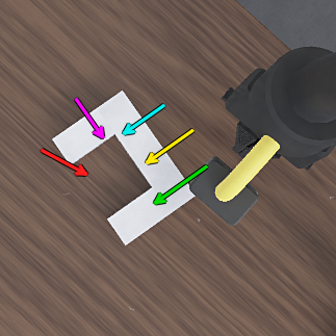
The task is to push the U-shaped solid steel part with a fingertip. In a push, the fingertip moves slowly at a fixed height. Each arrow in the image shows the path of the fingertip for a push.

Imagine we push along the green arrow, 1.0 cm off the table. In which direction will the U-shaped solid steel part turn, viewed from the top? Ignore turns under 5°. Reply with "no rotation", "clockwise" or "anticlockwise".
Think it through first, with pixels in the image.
The push goes from (206, 166) to (155, 202).
In the image, it goes mostly left.
The center of mass is at (129, 163).
The push's line passes below the center of mass.
Pushing left, below the center of mass, turns it clockwise.
Answer: clockwise
